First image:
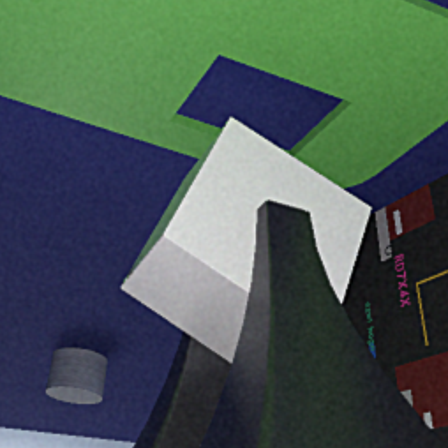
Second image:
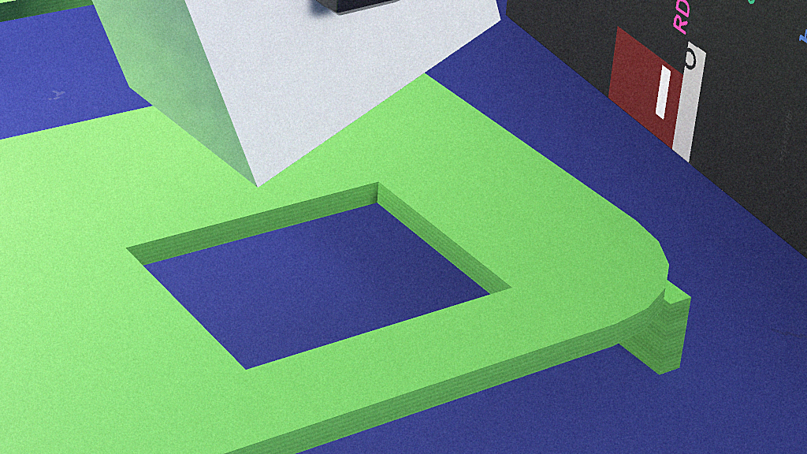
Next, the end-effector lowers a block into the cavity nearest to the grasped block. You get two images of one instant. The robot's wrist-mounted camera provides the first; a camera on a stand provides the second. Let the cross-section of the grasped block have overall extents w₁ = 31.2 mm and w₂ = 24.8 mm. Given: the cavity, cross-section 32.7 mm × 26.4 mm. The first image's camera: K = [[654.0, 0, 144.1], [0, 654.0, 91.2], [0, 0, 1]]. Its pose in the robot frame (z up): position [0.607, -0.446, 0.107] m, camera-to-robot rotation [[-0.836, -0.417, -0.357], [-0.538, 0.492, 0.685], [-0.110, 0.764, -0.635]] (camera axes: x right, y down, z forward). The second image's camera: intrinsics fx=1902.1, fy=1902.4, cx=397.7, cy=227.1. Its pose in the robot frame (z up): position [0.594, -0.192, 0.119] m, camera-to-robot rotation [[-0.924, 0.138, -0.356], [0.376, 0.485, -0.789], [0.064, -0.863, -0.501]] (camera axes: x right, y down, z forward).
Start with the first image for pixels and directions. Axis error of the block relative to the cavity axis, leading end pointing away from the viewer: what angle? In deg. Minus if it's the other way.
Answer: 10
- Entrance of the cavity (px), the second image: (317, 267)
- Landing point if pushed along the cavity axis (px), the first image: (269, 103)
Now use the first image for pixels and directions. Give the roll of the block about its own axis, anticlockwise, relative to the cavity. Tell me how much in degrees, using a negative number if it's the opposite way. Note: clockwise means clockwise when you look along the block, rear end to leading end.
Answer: 3
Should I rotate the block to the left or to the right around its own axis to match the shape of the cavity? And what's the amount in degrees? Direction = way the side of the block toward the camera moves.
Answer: 3° right
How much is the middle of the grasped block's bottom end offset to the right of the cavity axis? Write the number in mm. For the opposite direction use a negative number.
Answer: 2.8
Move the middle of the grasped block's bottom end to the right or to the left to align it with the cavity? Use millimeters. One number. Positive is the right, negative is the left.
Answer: -2.8
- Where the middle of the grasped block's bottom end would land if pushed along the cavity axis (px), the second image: (303, 247)
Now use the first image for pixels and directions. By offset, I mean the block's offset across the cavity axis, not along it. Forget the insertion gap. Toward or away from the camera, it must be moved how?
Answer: Away from the camera
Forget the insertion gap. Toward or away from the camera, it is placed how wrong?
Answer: Too much toward the camera
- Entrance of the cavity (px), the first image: (257, 112)
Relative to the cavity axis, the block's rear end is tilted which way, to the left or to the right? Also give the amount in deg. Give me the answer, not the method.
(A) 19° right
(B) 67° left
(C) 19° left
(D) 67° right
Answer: C
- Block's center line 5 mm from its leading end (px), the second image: (299, 17)
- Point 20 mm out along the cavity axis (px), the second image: (326, 101)
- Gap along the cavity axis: 23.2 mm
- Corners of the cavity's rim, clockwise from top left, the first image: (218, 54), (352, 102), (289, 160), (169, 121)
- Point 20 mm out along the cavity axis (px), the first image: (257, 186)
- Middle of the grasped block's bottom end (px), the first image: (271, 191)
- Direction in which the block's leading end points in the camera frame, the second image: [0.23, 0.71, 0.67]
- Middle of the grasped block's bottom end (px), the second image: (312, 55)
